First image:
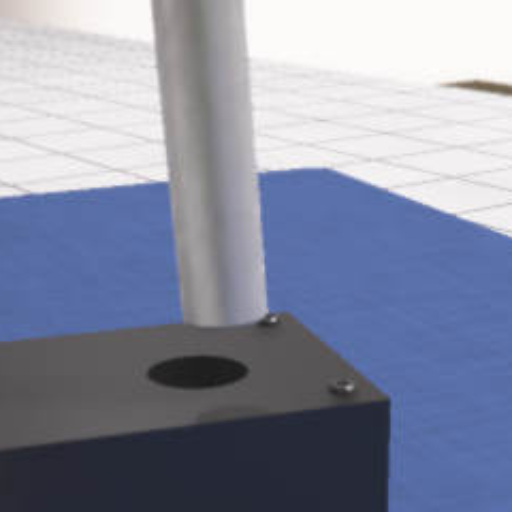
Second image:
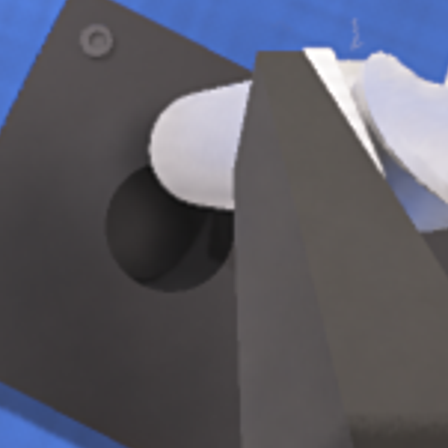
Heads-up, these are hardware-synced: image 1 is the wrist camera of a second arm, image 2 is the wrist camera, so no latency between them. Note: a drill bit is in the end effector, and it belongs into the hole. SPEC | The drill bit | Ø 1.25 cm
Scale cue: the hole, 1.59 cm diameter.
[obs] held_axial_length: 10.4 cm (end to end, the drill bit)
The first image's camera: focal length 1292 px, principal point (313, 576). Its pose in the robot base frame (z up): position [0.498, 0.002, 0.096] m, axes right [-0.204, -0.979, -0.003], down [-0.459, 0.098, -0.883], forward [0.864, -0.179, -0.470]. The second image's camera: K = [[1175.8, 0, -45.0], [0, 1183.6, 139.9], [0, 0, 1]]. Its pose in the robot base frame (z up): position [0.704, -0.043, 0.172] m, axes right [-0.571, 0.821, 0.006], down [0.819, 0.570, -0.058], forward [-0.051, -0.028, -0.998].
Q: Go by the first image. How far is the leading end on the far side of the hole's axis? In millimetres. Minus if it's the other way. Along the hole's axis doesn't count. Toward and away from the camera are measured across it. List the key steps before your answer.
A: Leading end at (225, 322), hole at (197, 371)
Gap along the axis ≈ 10.1 mm
Pushed straight in, it lands at (228, 387)
Its miss has a component of 17.1 px nearer to the camera
Scale that way ≈ 2.18 px/mm
Offset = 17.1 / 2.18 = 7.8 mm
Final answer: -7.8

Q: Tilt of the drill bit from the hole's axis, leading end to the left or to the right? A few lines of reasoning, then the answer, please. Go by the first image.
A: Leading end at (225, 322)
30 mm back along its center line: (206, 107)
If it were straight, that would be at (218, 107)
The difference has a component of 11.3 px to the left
At about 7.36 px/mm, that's 11.3 / 7.36 = 1.5 mm
Its tail end leans asin(1.5 / 30) = 3° that way, so its leading end points to the right
Final answer: right

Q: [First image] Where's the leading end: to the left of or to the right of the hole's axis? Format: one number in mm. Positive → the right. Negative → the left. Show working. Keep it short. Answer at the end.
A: Leading end at (225, 322), hole at (197, 371)
Gap along the axis ≈ 10.1 mm
Pushed straight in, it lands at (228, 387)
Its miss has a component of 29.7 px to the right
Scale that way ≈ 6.54 px/mm
Offset = 29.7 / 6.54 = 4.5 mm
Final answer: +4.5

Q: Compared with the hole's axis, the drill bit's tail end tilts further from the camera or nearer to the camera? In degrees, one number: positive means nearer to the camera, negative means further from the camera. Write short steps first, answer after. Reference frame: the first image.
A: If it were straight, the drill bit would be seen about 73° from end-on
It's seen about 74° from end-on
Its tail end leans 74 - 73 = 1° further from the camera, so its leading end points nearer to the camera
Final answer: -1
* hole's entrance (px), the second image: (170, 226)
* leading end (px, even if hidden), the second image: (202, 148)
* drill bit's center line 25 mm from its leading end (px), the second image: (269, 146)
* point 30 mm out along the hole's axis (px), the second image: (229, 230)
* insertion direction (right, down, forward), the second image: [-0.01, 0.06, 1.00]
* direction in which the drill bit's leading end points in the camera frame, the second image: [-0.04, 0.01, 1.00]
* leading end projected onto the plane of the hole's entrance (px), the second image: (184, 152)

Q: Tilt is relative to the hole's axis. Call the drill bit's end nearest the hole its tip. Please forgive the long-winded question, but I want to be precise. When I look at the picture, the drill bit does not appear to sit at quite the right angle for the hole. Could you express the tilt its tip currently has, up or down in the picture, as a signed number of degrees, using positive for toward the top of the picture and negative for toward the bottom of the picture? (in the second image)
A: +3°

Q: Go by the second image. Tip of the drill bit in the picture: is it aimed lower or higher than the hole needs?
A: higher
